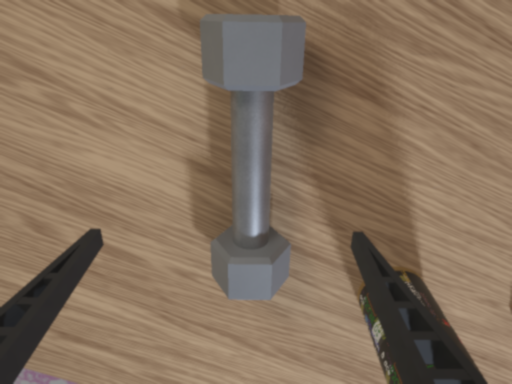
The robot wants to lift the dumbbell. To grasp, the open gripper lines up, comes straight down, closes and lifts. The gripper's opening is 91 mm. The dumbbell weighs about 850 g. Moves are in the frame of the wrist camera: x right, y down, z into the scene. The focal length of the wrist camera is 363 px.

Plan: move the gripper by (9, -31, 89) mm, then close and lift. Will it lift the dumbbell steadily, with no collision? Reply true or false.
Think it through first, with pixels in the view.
Open fingertips: (178, 168) and (327, 169)
Their height above the table: 21 mm
Way in: clear.
The fingers overlap it by 14 mm from their tips.
Width at the pads: 23 mm
Once gripped, the pads press on it head-on.
Weight: about 850 g
Center of mass: (251, 169), 1 mm horizontally from the middle of where it's gripped
The pads can hold that.
Answer: true

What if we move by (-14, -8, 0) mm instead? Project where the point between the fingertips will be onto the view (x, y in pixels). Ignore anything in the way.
(189, 217)

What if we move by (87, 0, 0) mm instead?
(466, 238)
